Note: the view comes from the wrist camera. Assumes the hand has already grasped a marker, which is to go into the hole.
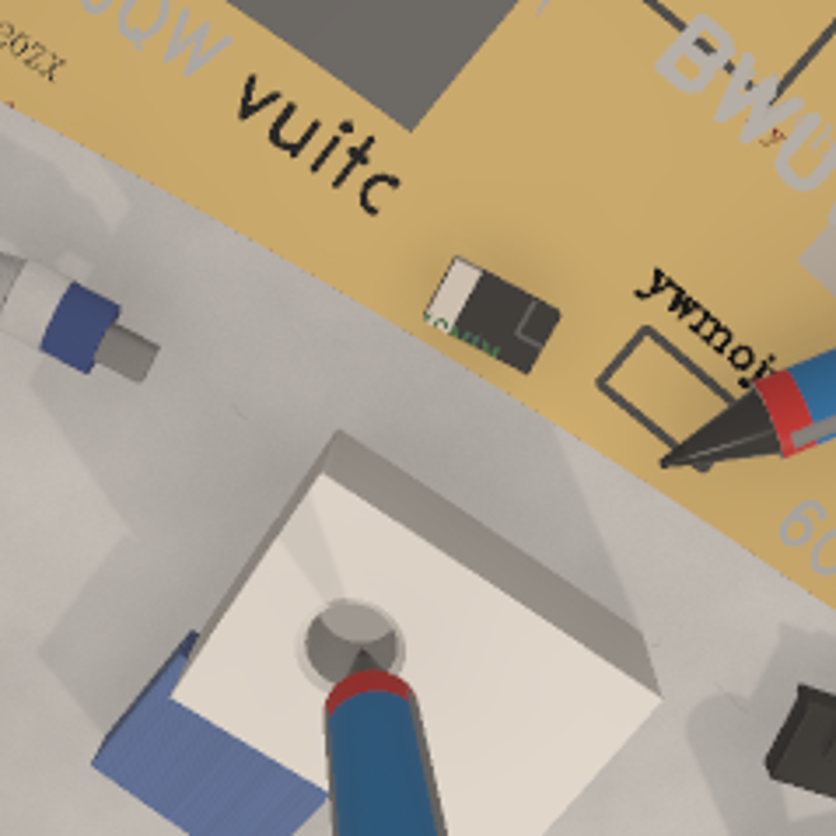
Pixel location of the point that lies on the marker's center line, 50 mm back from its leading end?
(383, 792)
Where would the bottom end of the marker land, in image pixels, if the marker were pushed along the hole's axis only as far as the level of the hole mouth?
(363, 650)
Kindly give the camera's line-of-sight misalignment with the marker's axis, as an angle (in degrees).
26°
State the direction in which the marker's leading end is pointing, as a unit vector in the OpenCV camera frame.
[-0.11, -0.45, 0.89]
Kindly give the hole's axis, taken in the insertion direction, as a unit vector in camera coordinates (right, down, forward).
[0.03, -0.44, 0.90]
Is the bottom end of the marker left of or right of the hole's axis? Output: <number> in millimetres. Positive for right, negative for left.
2
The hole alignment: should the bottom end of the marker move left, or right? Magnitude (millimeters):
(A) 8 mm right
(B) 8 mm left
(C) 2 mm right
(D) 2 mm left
D
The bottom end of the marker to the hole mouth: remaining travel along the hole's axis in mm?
1 mm
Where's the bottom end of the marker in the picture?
(362, 653)
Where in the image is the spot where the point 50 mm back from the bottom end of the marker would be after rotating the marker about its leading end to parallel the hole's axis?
(338, 790)
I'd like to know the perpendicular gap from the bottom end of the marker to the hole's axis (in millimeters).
3 mm
